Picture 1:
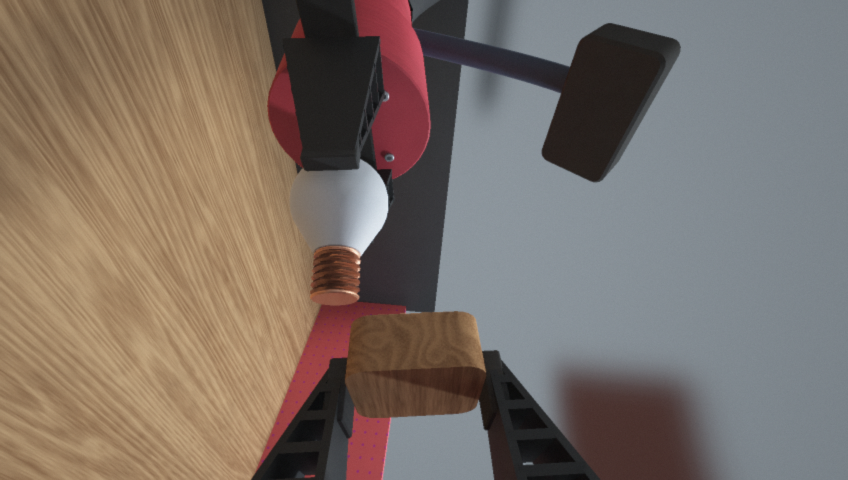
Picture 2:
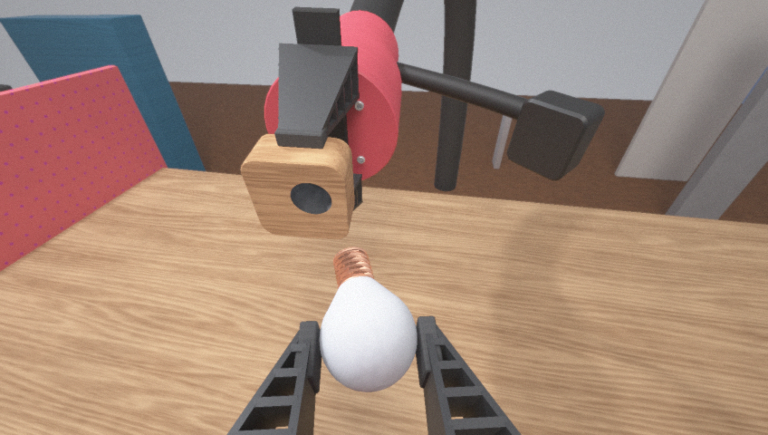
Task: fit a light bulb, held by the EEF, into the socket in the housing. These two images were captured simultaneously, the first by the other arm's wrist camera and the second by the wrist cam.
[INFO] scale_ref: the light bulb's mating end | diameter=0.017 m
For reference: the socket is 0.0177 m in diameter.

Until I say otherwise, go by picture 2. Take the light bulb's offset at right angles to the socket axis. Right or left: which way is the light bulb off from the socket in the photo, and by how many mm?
Right, 23 mm
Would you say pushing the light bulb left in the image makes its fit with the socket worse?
No
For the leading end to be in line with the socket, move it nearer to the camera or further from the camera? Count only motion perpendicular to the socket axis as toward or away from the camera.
Nearer
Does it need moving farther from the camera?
No.
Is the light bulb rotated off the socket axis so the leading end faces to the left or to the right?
Left
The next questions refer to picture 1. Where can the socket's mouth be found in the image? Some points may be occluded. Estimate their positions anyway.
(424, 334)
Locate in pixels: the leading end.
(334, 299)
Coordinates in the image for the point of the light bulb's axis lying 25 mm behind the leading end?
(338, 234)
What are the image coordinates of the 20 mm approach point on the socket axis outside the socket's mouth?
(421, 289)
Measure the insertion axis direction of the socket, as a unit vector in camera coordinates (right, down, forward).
[0.05, 0.70, -0.71]
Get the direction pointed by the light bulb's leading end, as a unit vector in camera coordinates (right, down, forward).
[0.05, 0.90, -0.43]
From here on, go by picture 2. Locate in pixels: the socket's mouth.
(311, 199)
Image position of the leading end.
(350, 257)
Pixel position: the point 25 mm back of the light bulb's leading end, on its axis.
(361, 304)
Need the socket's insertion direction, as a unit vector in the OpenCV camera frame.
[0.09, -0.71, 0.70]
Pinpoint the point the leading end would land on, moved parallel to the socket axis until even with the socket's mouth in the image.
(352, 247)
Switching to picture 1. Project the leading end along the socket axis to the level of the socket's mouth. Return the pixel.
(332, 314)
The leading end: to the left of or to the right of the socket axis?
Left
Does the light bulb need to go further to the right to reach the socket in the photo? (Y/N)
Y
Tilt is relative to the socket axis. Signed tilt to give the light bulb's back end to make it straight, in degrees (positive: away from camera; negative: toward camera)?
+19.2°
